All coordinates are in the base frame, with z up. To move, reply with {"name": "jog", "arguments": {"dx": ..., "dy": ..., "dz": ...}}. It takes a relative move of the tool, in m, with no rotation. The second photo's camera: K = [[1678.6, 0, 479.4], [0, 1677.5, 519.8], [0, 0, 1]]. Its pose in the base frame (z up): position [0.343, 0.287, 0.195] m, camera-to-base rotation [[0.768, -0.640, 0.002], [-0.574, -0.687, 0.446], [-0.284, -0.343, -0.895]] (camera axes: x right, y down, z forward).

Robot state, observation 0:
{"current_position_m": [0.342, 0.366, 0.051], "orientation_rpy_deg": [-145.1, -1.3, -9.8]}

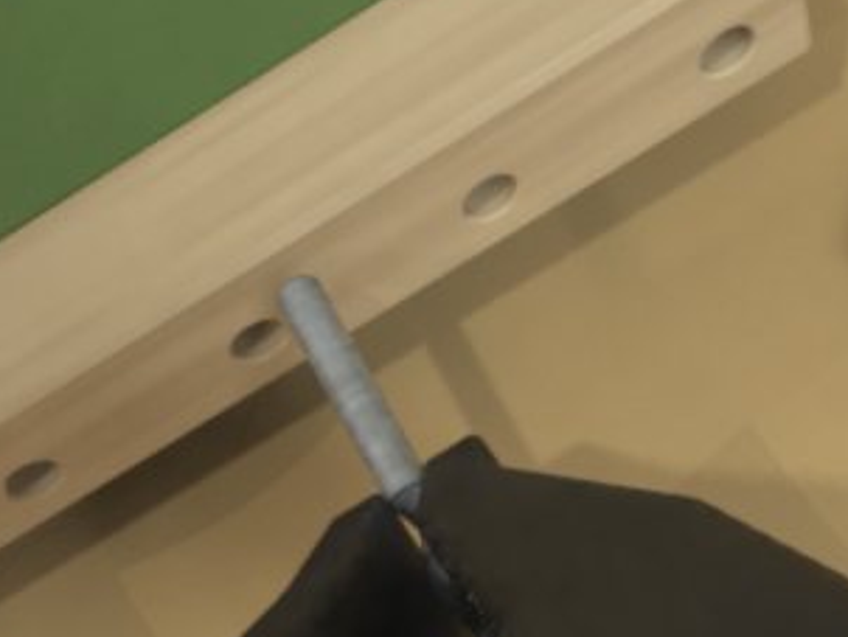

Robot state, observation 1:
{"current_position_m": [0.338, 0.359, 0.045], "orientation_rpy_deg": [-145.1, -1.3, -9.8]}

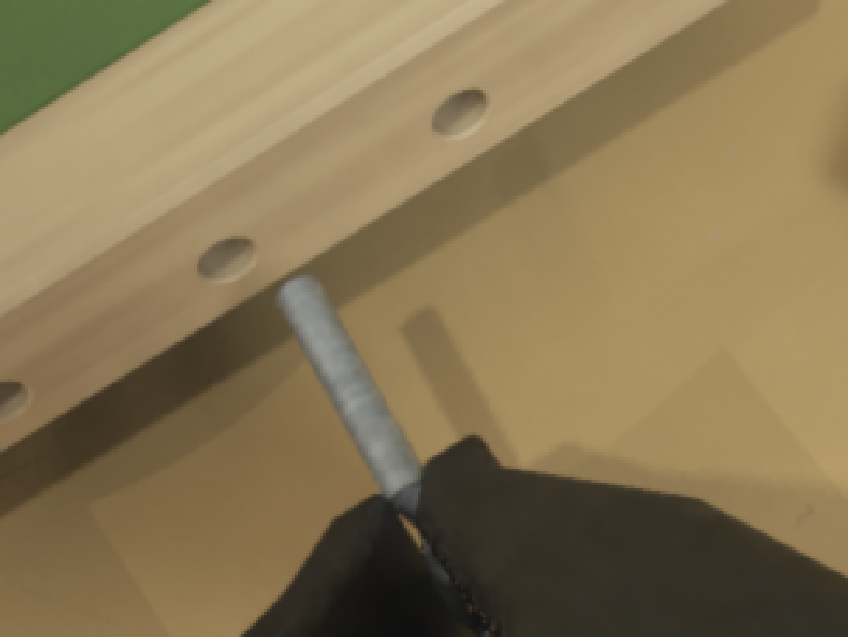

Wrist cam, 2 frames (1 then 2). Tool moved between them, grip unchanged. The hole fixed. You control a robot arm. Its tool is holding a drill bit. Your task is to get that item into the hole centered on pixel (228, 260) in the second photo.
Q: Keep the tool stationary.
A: {"name": "jog", "arguments": {"dx": 0.000, "dy": 0.000, "dz": 0.000}}
